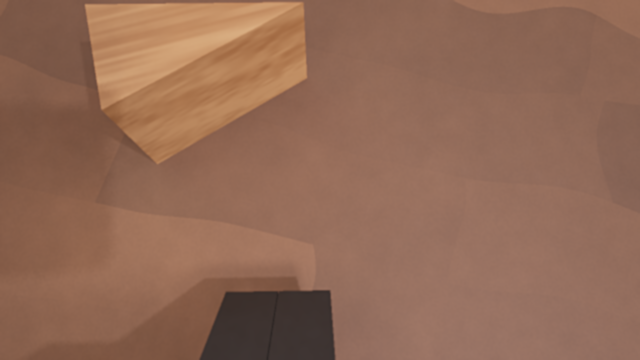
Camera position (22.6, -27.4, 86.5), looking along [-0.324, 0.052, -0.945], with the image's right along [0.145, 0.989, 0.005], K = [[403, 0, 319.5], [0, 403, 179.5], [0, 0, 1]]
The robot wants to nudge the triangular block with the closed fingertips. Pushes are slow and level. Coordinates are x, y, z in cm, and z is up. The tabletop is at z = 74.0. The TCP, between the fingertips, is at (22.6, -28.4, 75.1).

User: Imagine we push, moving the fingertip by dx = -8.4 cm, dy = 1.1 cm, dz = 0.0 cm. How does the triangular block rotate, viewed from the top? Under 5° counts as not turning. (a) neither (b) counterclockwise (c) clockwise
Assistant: b
